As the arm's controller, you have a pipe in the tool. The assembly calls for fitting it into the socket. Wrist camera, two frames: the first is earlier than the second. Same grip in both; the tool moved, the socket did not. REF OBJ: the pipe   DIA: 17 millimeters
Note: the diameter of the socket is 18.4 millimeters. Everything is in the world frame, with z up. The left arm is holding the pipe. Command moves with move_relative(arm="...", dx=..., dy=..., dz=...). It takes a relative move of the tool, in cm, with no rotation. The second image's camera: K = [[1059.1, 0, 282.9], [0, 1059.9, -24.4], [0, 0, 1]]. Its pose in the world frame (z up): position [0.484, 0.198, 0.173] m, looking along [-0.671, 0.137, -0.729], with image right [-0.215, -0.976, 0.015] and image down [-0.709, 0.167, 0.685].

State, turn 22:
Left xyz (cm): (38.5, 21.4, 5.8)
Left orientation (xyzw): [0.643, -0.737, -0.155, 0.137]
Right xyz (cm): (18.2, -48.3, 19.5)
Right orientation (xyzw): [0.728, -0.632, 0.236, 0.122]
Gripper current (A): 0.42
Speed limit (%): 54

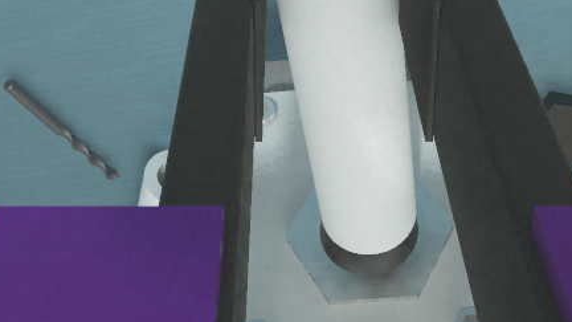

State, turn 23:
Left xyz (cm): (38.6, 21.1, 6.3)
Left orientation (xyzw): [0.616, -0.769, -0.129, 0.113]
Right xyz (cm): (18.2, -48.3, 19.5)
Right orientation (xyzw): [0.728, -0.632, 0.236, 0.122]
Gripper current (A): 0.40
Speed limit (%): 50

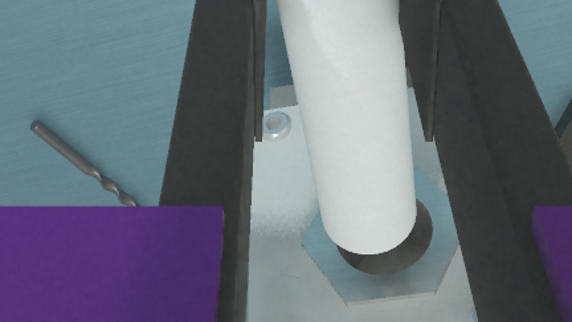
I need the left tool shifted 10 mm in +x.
move_relative(arm="left", dx=1.0, dy=0.0, dz=0.0)

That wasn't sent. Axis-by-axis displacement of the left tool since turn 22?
(0.1, -0.3, 0.5)
